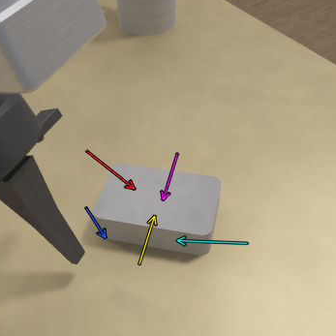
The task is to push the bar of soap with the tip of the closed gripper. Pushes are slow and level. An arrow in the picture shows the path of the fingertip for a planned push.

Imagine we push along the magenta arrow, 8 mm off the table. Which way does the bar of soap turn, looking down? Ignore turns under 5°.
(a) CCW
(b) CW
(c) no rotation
c
